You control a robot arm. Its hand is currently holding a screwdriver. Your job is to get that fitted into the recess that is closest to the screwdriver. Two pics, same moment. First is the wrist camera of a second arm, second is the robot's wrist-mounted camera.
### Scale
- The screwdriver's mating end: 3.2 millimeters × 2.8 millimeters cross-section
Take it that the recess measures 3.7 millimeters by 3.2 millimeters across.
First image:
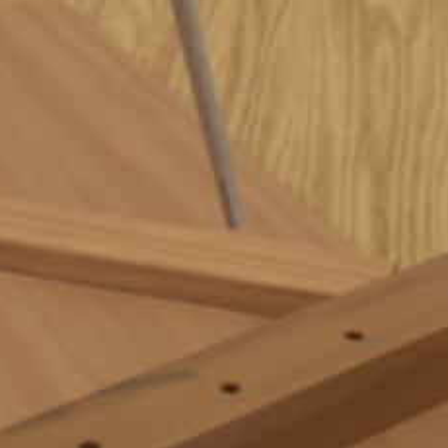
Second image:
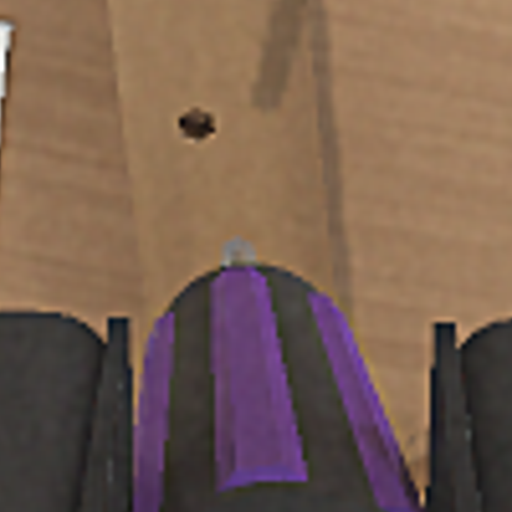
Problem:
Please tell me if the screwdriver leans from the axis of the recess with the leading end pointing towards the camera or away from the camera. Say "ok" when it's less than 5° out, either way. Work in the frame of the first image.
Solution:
Away
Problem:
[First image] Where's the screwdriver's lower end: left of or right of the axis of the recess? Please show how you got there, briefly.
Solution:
Leading end at (235, 223), recess at (230, 387)
Gap along the axis ≈ 26.3 mm
Pushed straight in, it lands at (222, 380)
Its miss has a component of 9.2 px left
Scale that way ≈ 6.46 px/mm
Offset = 9.2 / 6.46 = 1.4 mm
So: Left
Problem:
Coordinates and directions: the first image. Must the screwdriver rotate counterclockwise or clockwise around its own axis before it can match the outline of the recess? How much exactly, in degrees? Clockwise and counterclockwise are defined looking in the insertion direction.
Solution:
Can't tell exactly from this view: somewhere between 25° clockwise and 14° counterclockwise. A closer look or another angle would help.
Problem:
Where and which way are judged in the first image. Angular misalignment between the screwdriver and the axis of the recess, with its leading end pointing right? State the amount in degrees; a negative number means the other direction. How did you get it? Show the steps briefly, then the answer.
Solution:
Leading end at (235, 223)
30 mm back along its center line: (194, 52)
If it were straight, that would be at (253, 21)
The difference has a component of 54.9 px left
At about 7.38 px/mm, that's 54.9 / 7.38 = 7.4 mm
Its tail end leans asin(7.4 / 30) = 14° that way, so its leading end points right
So: +14
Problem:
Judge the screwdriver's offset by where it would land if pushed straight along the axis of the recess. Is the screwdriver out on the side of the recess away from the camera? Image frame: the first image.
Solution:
Yes
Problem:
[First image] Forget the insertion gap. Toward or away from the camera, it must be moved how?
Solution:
Toward the camera
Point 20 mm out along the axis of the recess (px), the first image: (241, 269)
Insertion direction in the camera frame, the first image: [-0.05, 0.83, 0.55]
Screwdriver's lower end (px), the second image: (237, 253)
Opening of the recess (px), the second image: (196, 125)
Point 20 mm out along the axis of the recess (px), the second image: (206, 218)
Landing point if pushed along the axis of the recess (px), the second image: (221, 127)
